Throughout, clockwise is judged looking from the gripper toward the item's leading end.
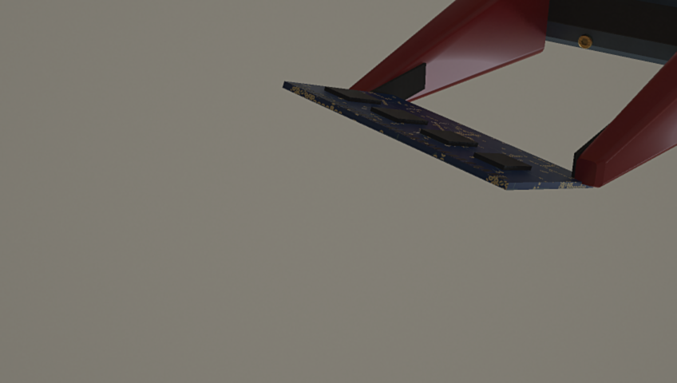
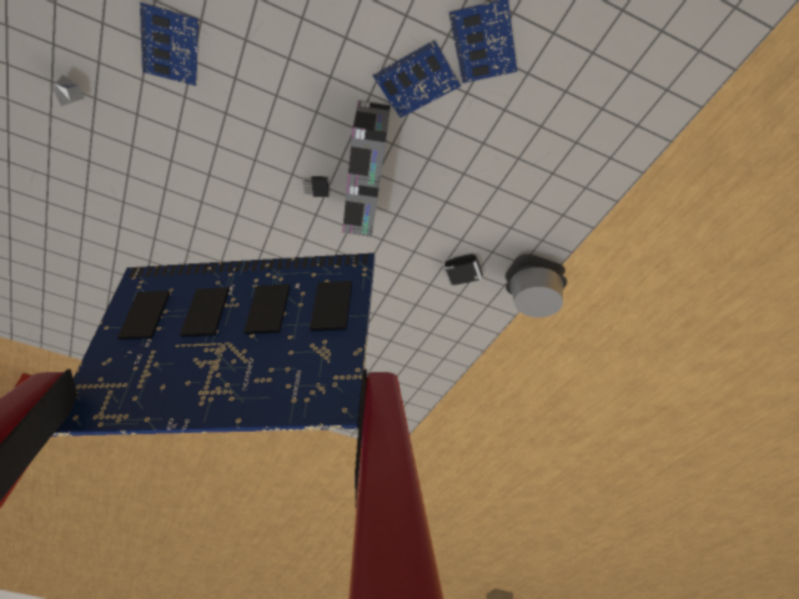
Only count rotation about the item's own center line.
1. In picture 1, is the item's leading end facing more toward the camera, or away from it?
Toward
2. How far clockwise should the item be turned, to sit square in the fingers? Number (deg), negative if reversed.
+7
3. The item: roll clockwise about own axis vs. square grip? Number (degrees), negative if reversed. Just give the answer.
-7
